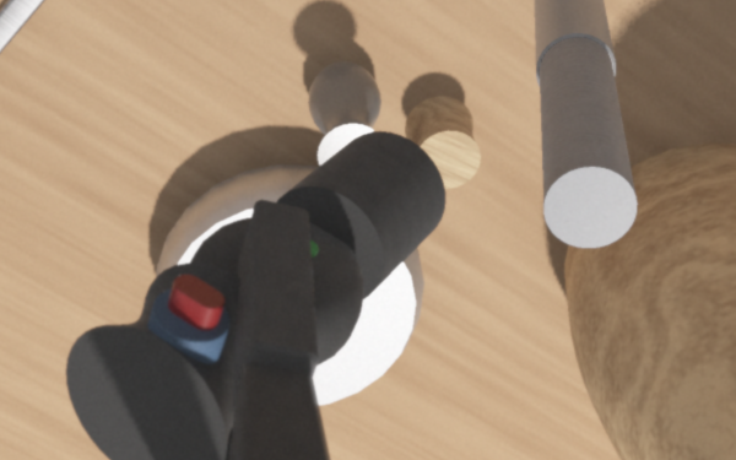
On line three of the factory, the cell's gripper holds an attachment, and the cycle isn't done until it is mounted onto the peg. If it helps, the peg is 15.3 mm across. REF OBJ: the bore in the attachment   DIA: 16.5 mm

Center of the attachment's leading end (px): (390, 187)
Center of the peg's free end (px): (590, 208)
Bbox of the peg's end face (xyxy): [543, 167, 636, 248]
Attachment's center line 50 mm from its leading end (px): (225, 336)
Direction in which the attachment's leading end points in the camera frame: [0.51, -0.45, 0.73]
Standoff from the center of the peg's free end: 11.9 mm
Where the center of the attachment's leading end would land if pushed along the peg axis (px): (396, 157)

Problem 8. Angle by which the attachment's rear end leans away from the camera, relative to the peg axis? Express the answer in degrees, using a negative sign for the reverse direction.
1

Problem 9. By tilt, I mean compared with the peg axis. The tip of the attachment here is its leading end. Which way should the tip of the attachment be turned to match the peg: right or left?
Left

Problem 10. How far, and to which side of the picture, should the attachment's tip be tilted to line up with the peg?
21° to the left

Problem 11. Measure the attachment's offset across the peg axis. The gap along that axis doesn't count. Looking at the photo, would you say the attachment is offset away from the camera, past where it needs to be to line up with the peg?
No
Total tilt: 21 degrees
